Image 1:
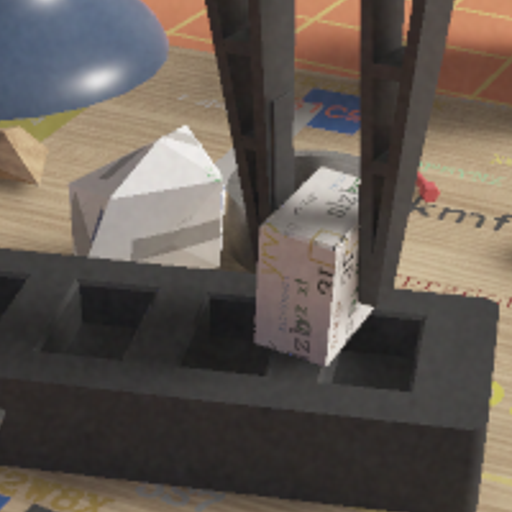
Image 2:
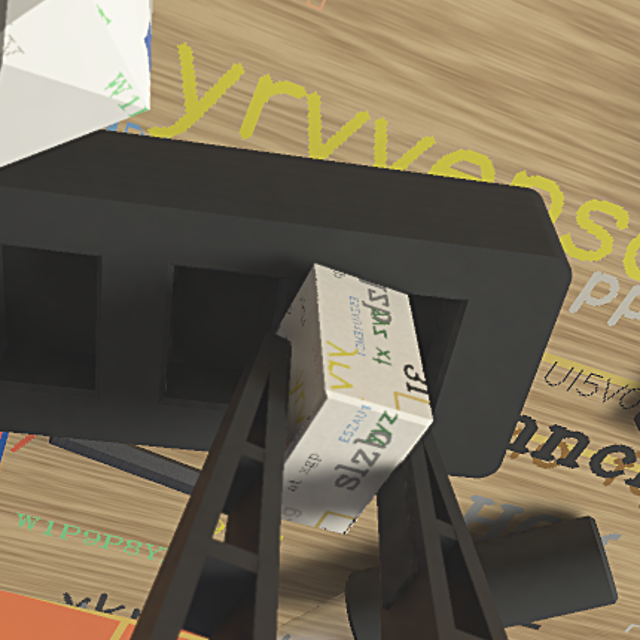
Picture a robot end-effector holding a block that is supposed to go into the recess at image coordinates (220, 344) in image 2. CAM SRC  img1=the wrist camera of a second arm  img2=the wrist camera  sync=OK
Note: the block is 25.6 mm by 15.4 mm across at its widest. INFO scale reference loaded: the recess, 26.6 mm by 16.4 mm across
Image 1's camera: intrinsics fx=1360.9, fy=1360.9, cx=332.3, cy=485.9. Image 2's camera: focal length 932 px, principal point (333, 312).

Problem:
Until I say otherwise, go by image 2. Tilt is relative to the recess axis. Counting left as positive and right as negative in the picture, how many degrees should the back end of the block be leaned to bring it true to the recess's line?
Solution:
3°

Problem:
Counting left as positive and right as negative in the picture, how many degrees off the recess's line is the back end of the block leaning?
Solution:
-3°

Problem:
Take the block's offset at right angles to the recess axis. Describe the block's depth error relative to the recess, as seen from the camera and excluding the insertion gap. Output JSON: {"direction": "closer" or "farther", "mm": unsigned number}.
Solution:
{"direction": "closer", "mm": 3}

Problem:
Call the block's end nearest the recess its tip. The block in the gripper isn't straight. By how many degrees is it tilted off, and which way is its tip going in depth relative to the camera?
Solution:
4°, tip toward the camera

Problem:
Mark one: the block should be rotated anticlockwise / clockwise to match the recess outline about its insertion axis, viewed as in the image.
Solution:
anticlockwise

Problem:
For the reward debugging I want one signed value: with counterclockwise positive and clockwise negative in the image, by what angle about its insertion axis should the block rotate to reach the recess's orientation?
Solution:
16°

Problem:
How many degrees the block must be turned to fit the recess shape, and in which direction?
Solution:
16° counterclockwise

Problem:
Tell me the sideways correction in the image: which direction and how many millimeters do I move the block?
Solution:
Left, 16 mm

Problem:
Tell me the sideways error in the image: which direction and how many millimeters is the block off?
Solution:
Right, 16 mm

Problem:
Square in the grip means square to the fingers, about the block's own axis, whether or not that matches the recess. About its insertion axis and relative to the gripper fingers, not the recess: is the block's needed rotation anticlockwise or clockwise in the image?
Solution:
clockwise

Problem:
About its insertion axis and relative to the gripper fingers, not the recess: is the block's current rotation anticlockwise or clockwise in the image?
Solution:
anticlockwise

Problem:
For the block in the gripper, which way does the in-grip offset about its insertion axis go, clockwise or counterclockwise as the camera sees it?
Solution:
counterclockwise
